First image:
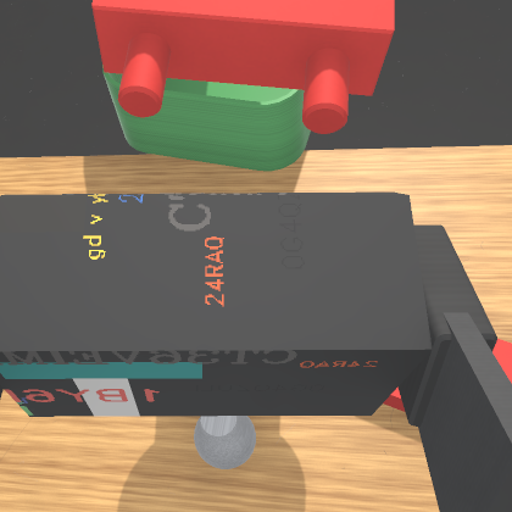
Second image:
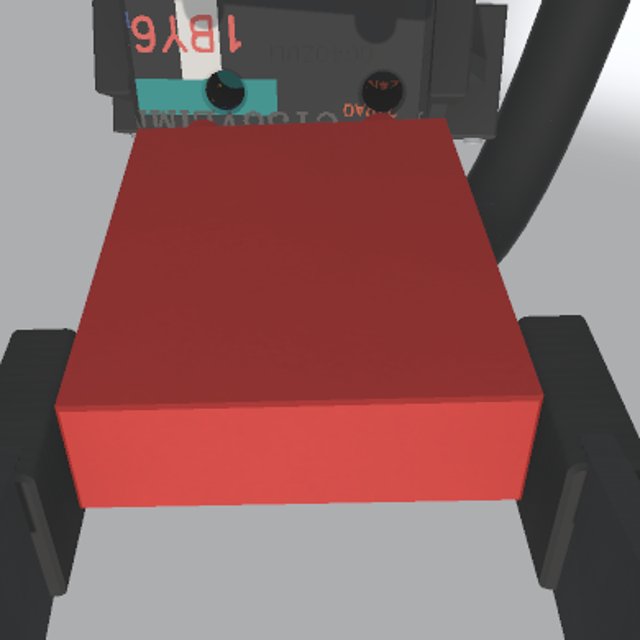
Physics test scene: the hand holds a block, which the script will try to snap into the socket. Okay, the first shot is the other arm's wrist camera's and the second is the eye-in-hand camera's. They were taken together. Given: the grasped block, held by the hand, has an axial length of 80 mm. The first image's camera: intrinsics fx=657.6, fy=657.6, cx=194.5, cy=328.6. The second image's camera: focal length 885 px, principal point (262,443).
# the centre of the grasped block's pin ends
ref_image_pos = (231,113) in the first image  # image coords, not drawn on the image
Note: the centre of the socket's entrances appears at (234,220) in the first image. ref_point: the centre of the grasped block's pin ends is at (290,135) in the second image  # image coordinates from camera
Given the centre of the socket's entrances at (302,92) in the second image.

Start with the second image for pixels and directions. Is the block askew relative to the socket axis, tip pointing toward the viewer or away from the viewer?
away
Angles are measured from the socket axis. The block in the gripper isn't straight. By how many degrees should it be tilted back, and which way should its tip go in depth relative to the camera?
2°, tip toward the camera
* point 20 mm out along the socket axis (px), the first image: (231,111)
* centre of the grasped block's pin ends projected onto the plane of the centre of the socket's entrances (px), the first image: (234,220)
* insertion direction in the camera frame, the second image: [0.14, -0.66, 0.74]
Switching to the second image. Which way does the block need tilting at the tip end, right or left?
Right
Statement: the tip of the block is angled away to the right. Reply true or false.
false
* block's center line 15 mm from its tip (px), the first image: (240,41)
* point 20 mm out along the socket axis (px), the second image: (290,136)
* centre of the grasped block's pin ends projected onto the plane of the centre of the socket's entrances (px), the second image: (302,92)
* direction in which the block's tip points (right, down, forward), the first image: [-0.12, 0.92, -0.38]
